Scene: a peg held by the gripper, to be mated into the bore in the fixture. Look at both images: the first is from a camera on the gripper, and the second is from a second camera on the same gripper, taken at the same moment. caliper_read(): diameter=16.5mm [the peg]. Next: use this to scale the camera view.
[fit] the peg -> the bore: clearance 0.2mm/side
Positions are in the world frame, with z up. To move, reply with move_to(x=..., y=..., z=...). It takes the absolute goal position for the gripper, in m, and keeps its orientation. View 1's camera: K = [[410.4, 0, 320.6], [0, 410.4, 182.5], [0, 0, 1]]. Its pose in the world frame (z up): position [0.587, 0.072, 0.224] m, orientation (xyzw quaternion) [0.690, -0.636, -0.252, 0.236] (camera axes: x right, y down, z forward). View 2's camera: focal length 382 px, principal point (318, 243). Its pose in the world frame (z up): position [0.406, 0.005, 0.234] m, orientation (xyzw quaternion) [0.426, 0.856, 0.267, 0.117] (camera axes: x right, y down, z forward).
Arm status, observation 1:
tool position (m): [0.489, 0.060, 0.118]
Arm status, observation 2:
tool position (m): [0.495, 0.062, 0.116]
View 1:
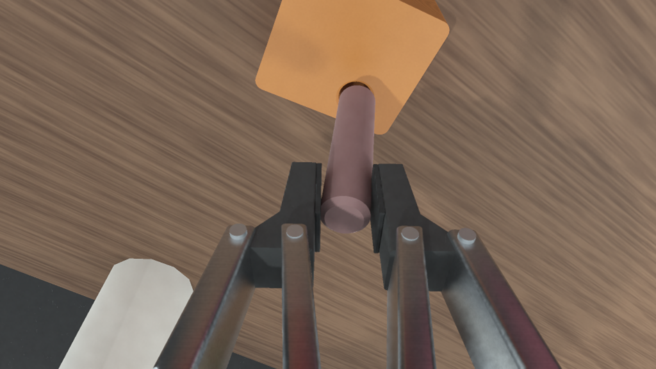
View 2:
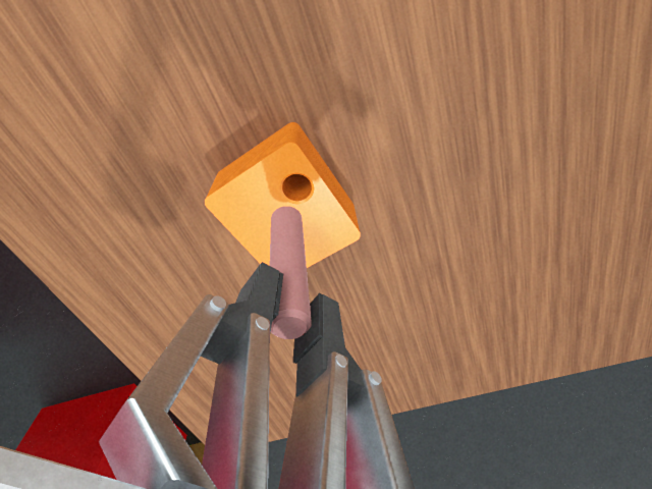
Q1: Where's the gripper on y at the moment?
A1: 0.062 m
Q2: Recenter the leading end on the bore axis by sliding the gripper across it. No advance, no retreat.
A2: move_to(x=0.486, y=0.062, z=0.116)
